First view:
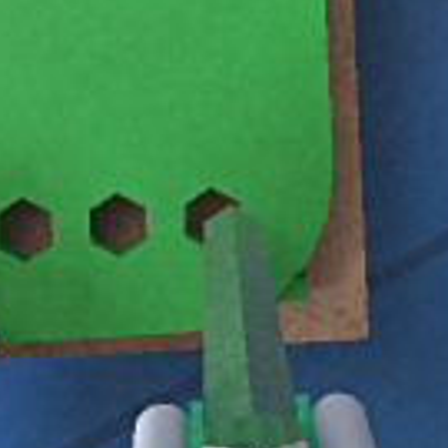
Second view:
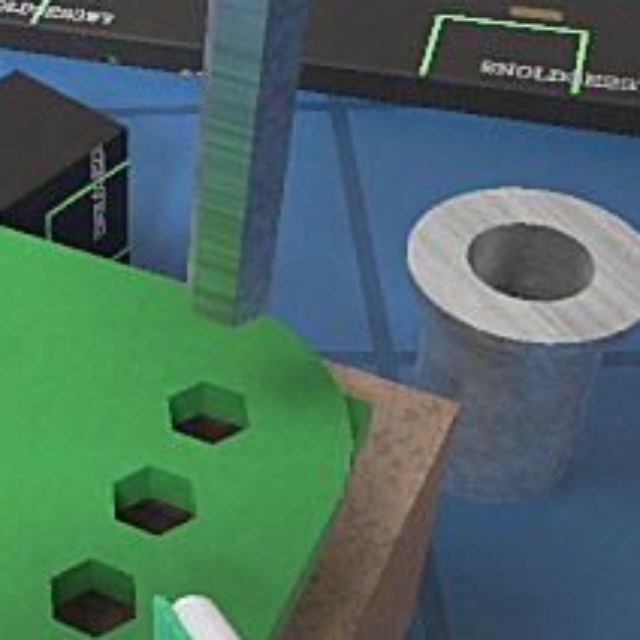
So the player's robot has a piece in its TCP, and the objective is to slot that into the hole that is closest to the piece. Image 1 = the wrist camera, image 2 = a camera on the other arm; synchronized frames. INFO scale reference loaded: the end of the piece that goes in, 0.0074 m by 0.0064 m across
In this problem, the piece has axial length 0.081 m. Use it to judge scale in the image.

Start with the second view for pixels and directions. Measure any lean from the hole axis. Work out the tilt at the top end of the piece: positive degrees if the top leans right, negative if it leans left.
+2°
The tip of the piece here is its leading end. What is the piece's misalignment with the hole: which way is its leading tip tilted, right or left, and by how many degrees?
Left, 2 degrees
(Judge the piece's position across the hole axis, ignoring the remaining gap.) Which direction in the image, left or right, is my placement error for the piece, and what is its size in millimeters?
Right, 1 mm
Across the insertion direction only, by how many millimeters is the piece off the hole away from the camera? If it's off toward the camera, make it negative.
+2 mm
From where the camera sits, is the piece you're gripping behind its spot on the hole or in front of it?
Behind
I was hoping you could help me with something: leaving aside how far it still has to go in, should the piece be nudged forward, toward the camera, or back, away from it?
forward
